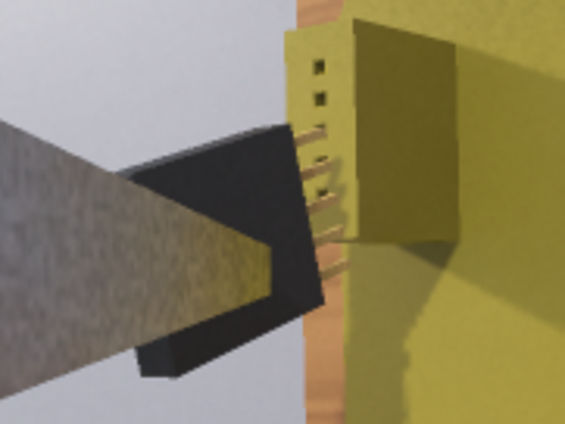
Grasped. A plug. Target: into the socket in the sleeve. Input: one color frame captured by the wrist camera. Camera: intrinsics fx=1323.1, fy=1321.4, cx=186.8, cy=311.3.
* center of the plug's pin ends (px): (334, 198)
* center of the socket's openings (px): (320, 132)
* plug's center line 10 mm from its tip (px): (277, 221)
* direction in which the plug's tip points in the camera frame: [0.65, -0.29, 0.70]
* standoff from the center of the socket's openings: 3.2 mm
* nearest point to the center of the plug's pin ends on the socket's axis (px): (302, 129)
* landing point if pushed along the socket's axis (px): (352, 199)
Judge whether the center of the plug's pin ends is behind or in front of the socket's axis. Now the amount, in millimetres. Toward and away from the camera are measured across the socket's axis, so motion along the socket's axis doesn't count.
in front, 5.3 mm
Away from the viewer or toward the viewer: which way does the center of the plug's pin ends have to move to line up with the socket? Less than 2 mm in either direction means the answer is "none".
away
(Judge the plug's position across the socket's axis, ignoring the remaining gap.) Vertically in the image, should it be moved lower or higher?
Higher
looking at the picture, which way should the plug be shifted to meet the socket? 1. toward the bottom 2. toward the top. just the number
2
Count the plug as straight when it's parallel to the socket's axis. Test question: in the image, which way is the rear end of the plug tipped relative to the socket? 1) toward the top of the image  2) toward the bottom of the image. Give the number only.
2
